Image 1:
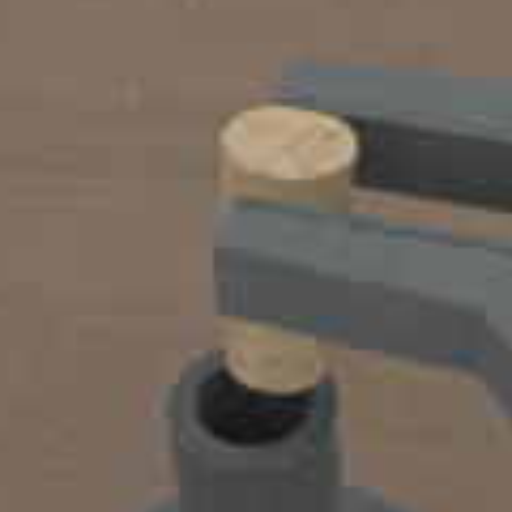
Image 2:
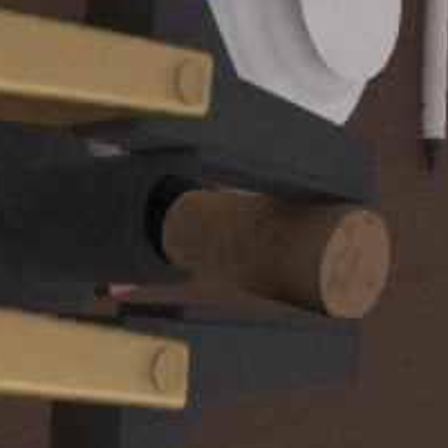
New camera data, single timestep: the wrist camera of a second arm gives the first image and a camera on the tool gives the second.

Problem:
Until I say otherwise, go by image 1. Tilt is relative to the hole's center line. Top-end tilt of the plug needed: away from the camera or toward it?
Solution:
The top end needs tilting 8° toward the camera.

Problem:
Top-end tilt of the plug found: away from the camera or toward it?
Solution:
The top end is tilted 8° away from the camera.

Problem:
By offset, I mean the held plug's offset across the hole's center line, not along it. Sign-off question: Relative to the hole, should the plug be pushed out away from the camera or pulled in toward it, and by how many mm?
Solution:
In toward the camera, 1.0 mm

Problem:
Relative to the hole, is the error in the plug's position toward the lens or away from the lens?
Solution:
Away from the lens

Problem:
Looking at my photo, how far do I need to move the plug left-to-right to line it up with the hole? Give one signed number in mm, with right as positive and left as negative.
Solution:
-3.1 mm

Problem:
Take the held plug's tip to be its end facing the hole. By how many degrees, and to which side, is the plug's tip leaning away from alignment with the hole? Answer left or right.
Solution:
6 degrees, left

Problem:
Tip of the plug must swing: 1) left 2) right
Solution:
2
